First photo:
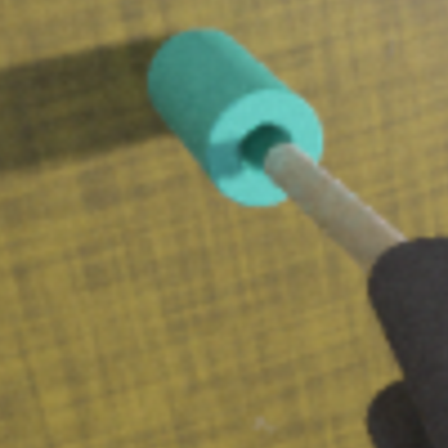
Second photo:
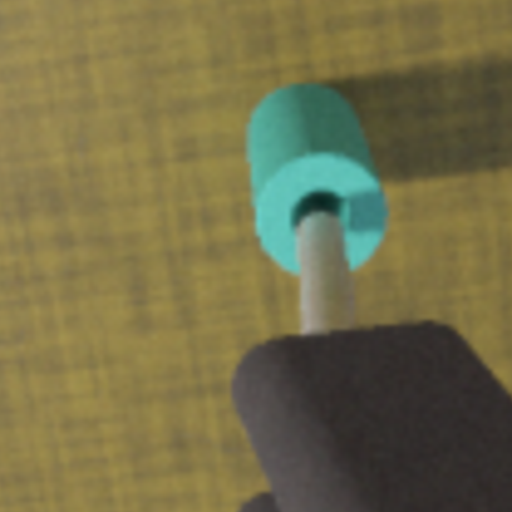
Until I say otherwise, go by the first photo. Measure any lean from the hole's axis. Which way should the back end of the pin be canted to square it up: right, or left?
It should be canted left.
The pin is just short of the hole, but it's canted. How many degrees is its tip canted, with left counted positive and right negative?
+2.6°
